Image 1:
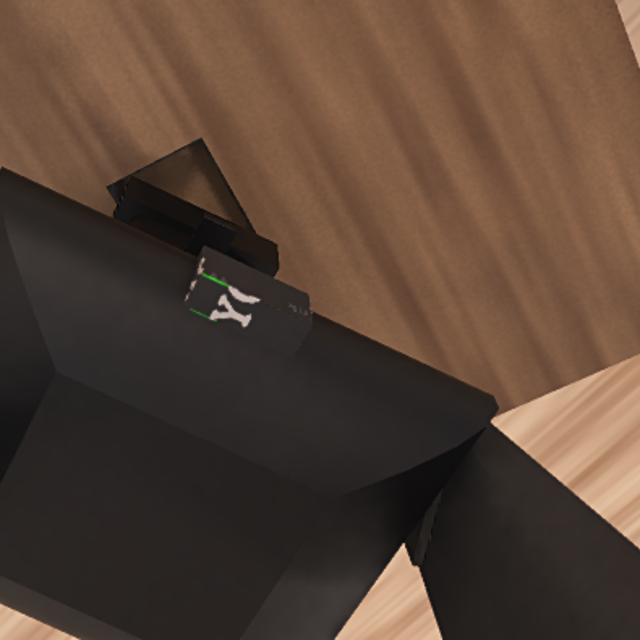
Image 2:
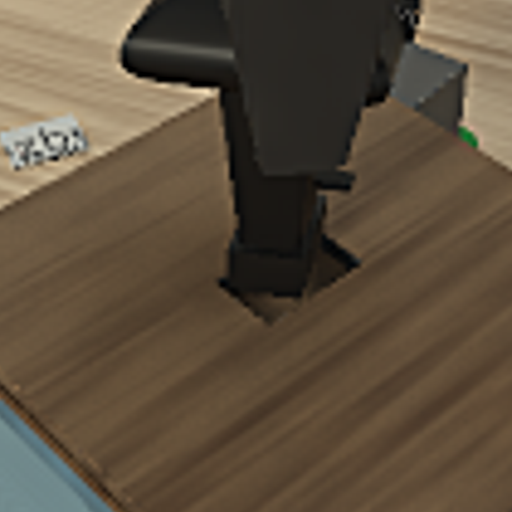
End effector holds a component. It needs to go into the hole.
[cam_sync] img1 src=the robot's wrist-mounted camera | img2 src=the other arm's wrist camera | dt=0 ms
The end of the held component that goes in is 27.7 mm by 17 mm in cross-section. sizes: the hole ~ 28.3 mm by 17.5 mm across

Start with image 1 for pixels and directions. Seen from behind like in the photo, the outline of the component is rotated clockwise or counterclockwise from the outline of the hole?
counterclockwise
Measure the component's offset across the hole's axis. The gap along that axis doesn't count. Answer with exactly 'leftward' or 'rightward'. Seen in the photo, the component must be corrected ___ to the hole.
rightward
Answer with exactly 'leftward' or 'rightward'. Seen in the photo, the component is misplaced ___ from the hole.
leftward
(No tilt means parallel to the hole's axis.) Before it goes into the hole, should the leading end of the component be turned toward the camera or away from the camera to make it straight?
toward
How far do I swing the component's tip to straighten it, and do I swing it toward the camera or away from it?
5°, toward the camera
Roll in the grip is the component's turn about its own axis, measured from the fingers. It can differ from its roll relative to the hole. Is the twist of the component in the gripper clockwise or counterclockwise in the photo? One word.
clockwise
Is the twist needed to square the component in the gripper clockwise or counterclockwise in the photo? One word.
counterclockwise
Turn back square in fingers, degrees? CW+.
-20°
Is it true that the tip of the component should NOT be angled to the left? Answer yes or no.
no
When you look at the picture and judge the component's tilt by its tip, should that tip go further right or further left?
The tip should go further left.
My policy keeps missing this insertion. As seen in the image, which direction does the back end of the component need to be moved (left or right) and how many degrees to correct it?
Right, 7 degrees
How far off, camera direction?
2 mm too far from the camera.
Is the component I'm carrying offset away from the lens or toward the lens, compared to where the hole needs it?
It's offset away from the lens.
